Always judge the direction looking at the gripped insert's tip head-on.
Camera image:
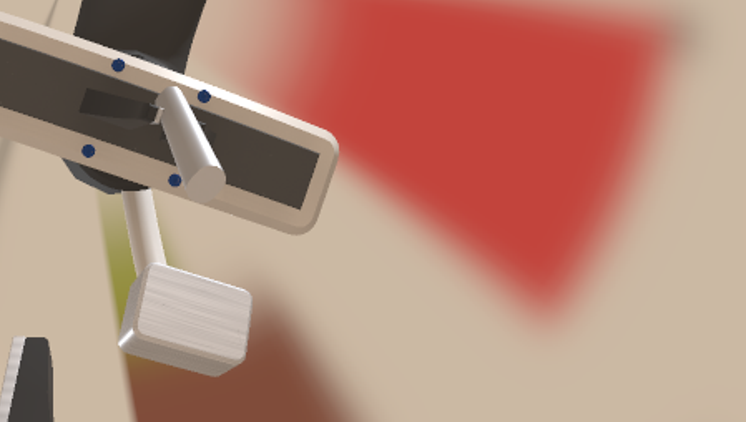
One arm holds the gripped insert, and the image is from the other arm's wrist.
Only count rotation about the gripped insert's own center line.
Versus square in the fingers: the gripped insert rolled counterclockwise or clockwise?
clockwise
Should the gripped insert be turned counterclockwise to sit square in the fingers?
yes
